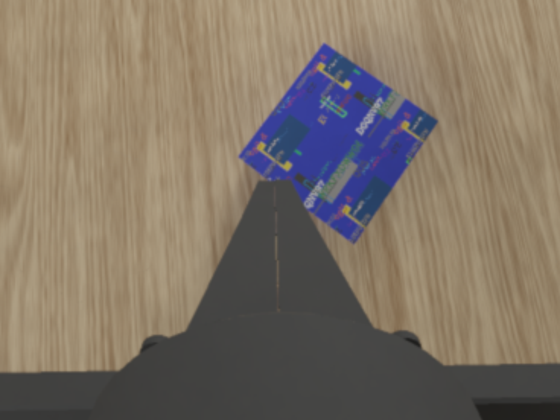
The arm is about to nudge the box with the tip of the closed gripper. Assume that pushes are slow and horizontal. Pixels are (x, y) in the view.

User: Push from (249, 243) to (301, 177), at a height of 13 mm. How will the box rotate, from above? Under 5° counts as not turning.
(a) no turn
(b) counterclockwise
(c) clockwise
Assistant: a

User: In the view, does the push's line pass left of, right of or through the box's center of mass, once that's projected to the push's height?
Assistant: Through it

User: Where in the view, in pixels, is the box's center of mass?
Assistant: (329, 145)

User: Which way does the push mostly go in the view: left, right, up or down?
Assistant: up
